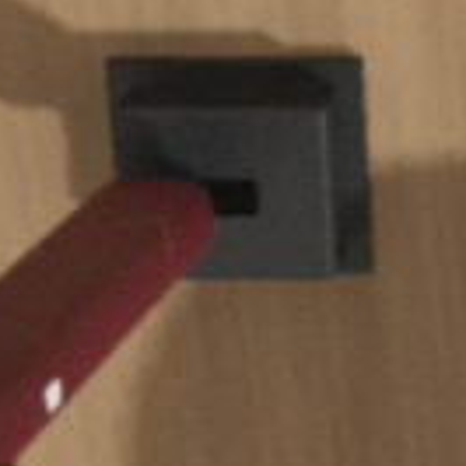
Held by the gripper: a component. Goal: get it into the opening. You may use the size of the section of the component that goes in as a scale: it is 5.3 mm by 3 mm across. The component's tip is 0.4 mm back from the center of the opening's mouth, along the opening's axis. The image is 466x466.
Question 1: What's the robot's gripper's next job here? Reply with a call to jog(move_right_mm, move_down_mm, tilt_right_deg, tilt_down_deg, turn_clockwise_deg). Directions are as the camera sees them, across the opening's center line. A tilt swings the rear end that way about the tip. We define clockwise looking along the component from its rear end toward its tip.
jog(3.7, 0.1, 5, 2, -1)
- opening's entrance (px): (223, 197)
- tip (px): (174, 197)
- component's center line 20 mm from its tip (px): (75, 295)
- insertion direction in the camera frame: [0.03, -0.29, 0.96]
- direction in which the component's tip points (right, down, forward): [0.12, -0.25, 0.96]
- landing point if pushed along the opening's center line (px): (175, 195)
